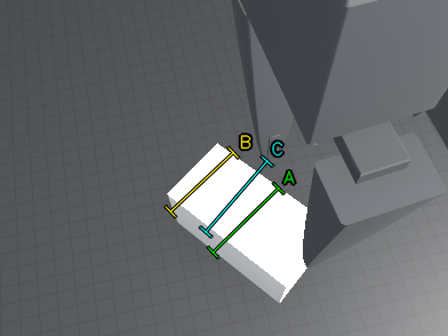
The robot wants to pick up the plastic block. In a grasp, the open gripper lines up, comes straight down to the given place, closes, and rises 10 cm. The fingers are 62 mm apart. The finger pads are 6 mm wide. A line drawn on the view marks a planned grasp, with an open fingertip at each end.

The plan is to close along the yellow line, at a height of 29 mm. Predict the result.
It's held firmly, and lifts cleanly.
